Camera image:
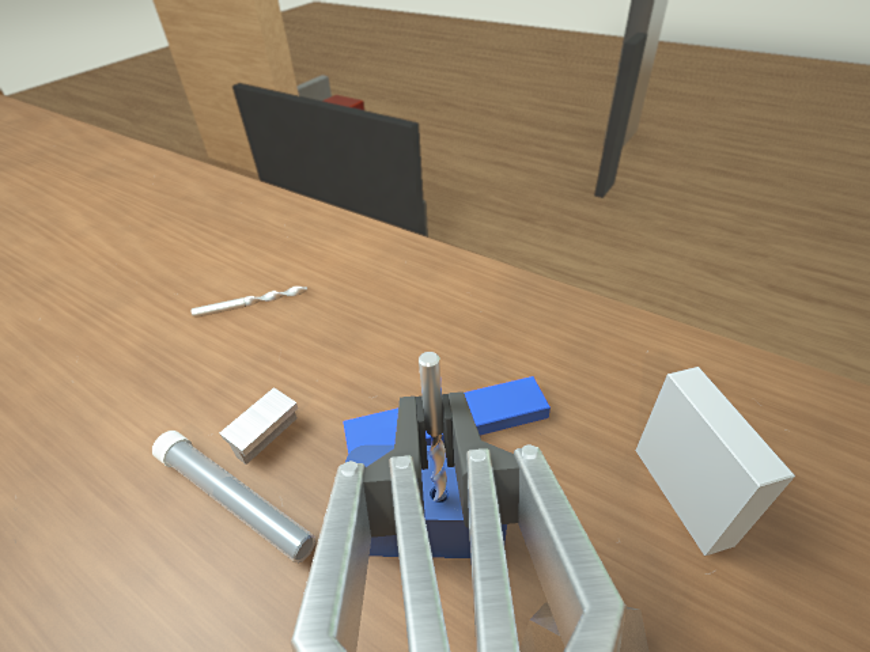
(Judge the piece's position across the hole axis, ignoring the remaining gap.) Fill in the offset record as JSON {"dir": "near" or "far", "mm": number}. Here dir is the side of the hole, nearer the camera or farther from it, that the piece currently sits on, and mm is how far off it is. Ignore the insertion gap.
{"dir": "near", "mm": 3}
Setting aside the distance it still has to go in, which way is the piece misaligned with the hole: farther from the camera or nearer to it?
Nearer
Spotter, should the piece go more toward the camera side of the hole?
No
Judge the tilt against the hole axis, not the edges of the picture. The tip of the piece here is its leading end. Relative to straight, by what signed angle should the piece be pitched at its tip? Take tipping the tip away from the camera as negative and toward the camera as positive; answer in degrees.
-3.2°
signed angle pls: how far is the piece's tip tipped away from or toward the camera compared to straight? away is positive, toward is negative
-3.2°
